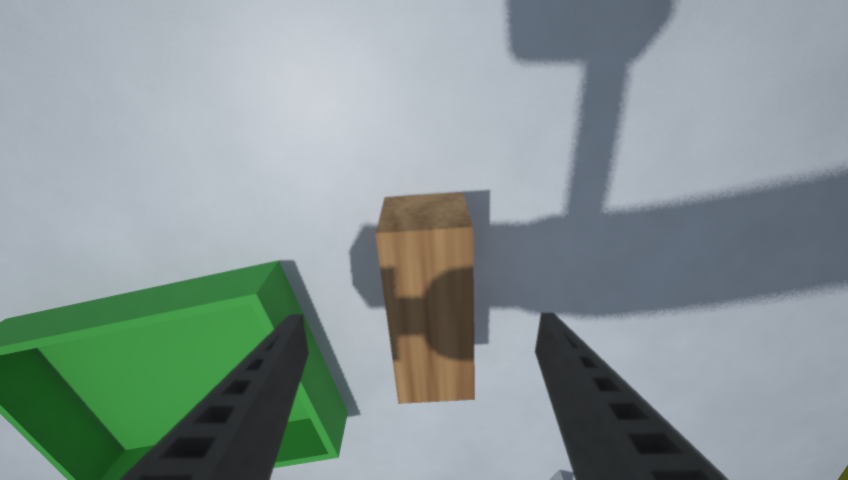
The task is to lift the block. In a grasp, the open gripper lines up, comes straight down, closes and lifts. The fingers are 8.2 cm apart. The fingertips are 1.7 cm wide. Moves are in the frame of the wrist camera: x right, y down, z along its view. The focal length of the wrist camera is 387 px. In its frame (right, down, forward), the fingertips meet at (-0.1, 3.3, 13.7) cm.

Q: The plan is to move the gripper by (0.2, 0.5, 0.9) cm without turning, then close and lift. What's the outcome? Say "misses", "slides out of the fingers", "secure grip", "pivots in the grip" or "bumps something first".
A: misses

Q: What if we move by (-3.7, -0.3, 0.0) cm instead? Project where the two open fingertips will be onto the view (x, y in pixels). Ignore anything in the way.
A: (202, 326) and (434, 325)
